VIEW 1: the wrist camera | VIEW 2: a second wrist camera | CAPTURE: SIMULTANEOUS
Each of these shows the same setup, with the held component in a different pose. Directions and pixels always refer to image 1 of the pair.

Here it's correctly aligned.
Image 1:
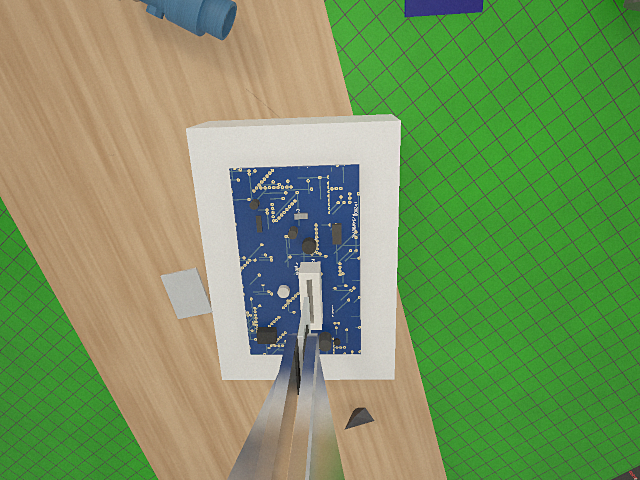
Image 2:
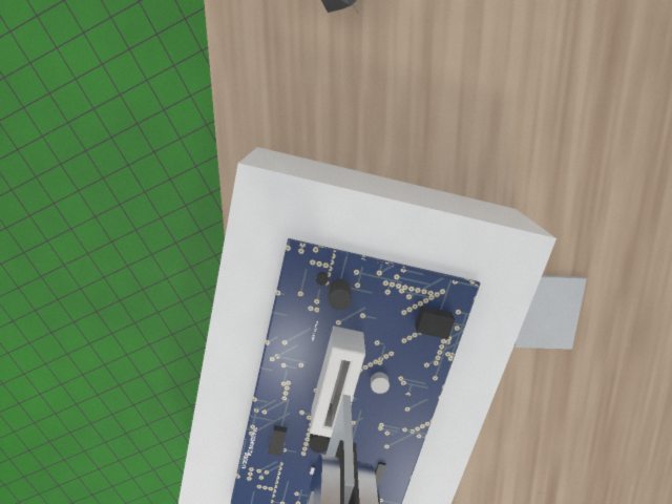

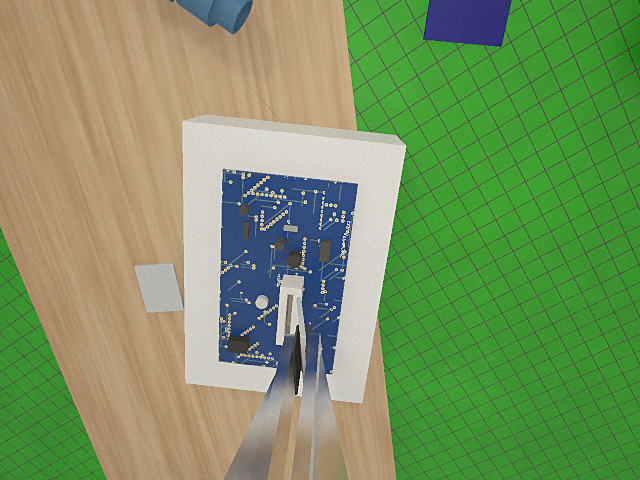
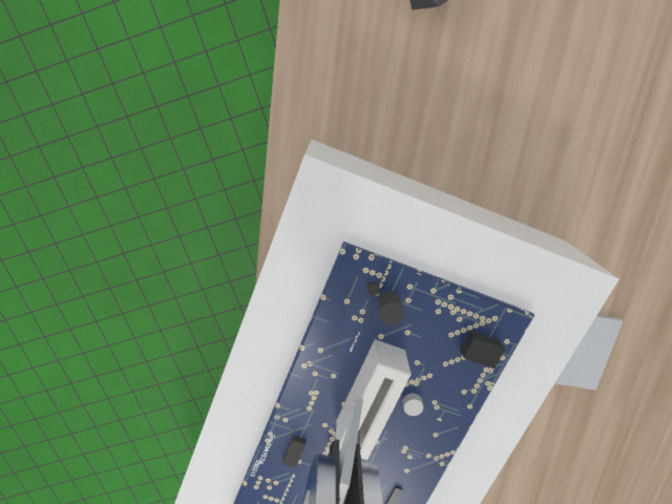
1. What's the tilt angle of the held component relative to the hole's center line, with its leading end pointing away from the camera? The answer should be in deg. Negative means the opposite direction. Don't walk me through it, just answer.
1.7
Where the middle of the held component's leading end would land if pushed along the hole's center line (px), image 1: (301, 312)
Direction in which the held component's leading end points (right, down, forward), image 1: [-0.10, -0.35, 0.93]
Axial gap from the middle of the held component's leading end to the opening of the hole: 7 mm

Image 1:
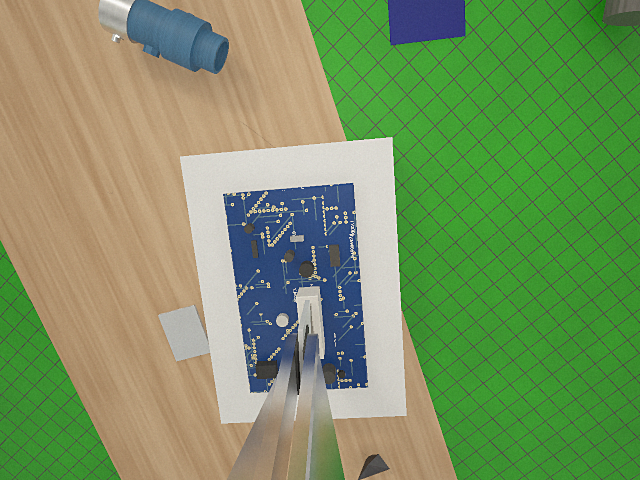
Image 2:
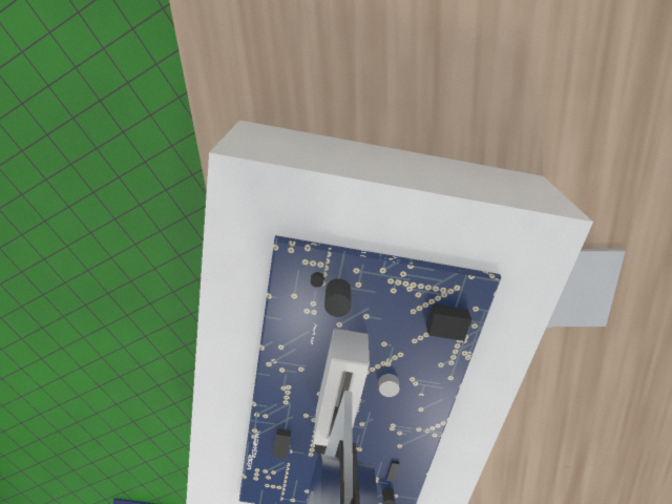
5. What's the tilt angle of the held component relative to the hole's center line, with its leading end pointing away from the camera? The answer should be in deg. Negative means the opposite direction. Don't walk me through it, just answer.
-0.4
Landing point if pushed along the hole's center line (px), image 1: (309, 322)
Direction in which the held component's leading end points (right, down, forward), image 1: [0.06, -0.22, 0.97]
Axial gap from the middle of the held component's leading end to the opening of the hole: 3 mm

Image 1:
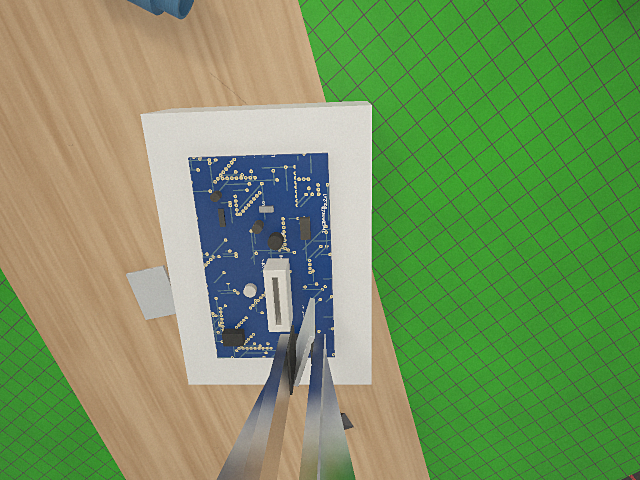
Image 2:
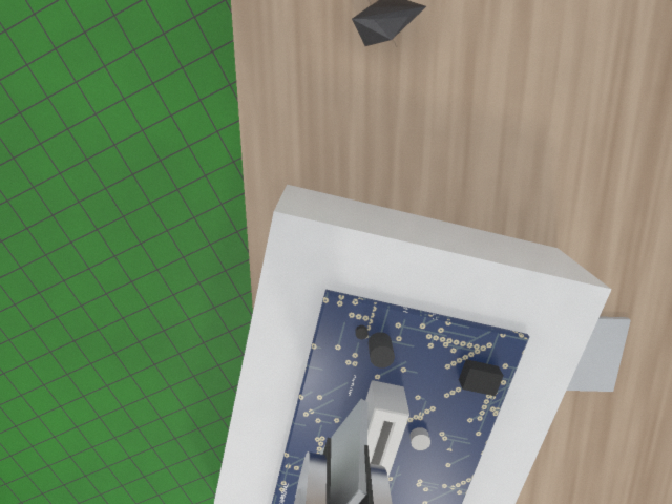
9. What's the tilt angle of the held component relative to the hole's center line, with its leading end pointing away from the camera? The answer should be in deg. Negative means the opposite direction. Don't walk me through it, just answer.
1.8
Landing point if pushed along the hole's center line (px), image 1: (305, 317)
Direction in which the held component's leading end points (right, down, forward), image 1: [-0.01, -0.33, 0.94]
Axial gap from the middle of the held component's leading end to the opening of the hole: 2 mm

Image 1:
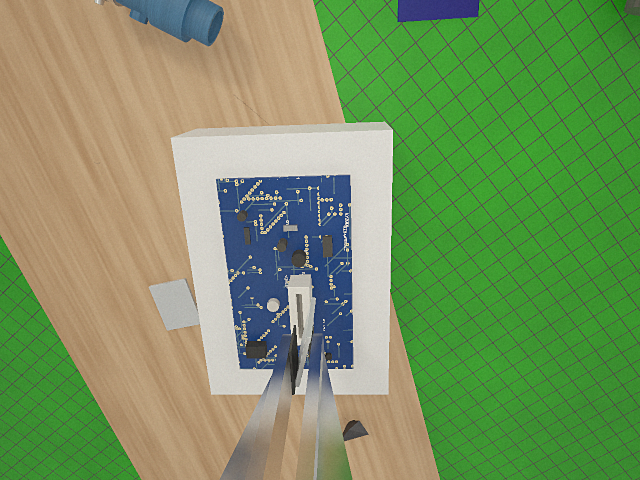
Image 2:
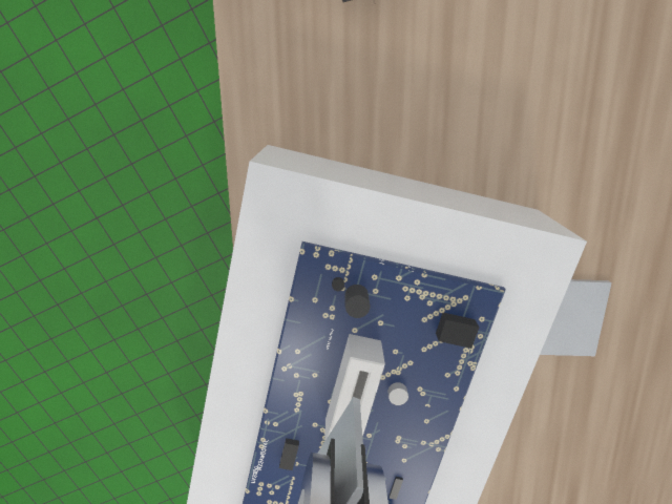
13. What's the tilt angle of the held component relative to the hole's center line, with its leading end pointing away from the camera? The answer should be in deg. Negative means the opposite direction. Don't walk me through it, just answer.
0.0
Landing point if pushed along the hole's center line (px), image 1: (309, 311)
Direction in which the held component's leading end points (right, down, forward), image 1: [0.05, -0.35, 0.94]
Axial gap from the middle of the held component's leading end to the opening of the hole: 7 mm

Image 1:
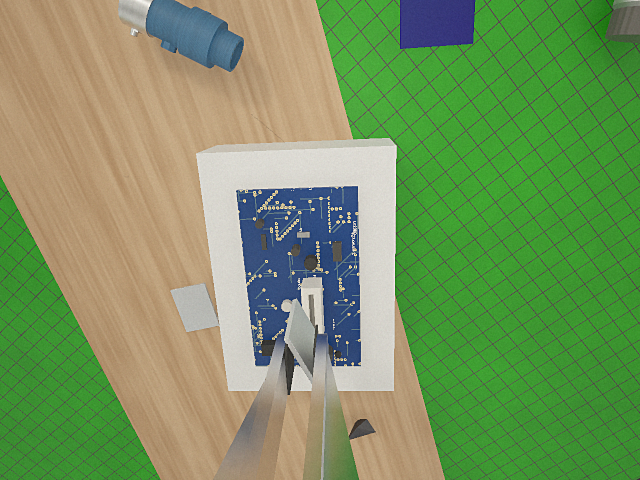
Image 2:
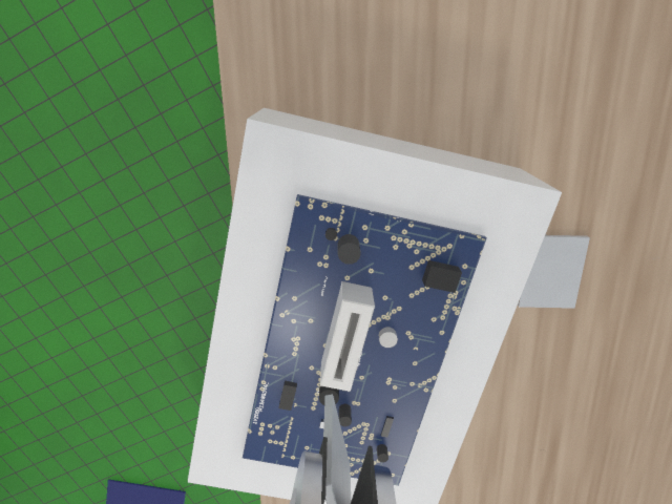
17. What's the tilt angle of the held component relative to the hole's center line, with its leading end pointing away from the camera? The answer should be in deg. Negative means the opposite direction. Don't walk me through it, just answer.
-1.6
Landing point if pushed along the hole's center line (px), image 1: (311, 296)
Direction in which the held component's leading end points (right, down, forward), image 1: [0.05, -0.35, 0.94]
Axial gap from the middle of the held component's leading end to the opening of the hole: 25 mm
